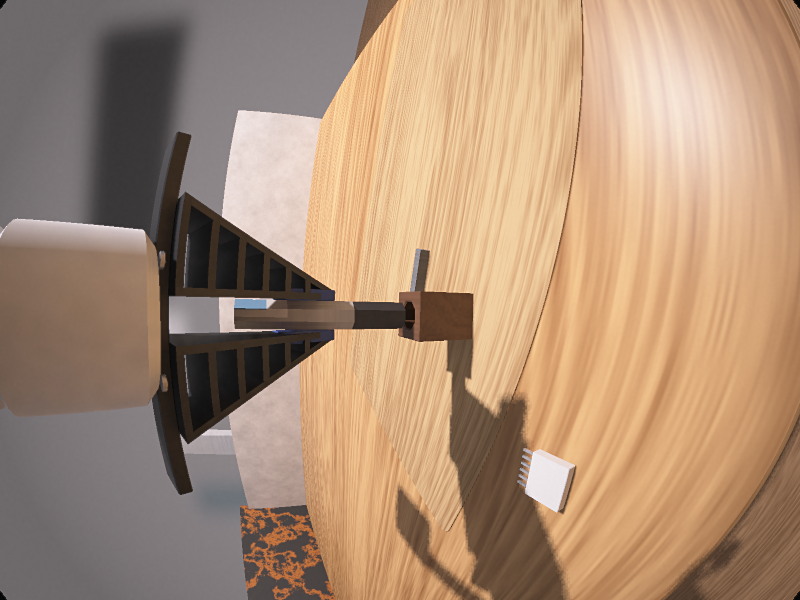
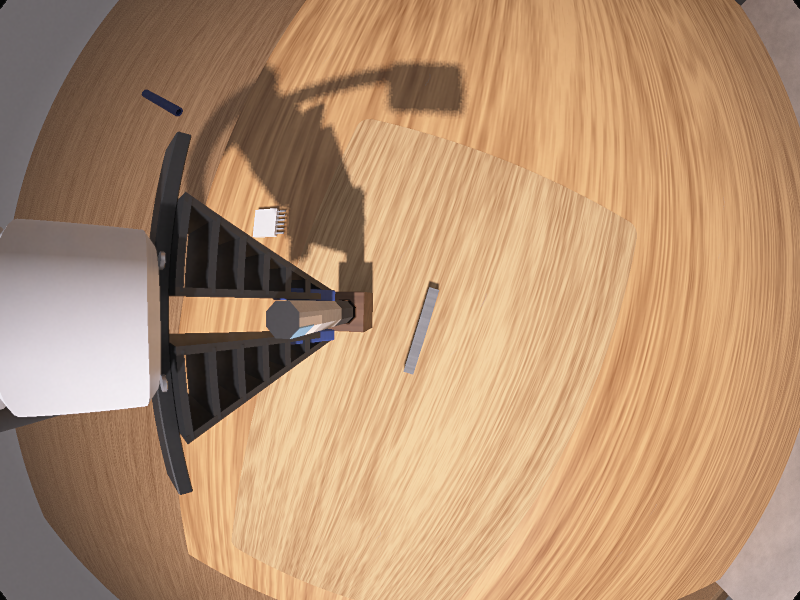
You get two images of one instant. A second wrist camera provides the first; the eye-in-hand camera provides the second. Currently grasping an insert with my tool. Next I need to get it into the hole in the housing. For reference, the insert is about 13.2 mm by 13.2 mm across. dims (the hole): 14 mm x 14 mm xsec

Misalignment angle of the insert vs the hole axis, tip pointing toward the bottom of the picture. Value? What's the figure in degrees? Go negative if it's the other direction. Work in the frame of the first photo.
0
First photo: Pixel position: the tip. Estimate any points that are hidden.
[399, 315]
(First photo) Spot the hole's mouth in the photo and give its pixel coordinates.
[408, 315]
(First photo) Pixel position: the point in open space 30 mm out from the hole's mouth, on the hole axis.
[352, 315]
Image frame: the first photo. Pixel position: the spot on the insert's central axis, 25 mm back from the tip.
[352, 315]
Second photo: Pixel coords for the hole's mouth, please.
[344, 311]
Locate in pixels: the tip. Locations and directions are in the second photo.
[342, 311]
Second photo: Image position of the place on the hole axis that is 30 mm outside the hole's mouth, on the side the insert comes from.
[329, 313]
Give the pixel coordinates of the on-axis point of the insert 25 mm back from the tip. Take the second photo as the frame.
[329, 313]
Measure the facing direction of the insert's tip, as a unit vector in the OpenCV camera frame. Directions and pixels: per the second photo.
[0.08, 0.00, 1.00]
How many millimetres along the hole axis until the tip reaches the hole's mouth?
4.7 mm
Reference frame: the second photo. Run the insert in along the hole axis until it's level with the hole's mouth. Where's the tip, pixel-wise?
[344, 311]
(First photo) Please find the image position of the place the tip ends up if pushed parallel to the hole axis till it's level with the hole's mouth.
[408, 315]
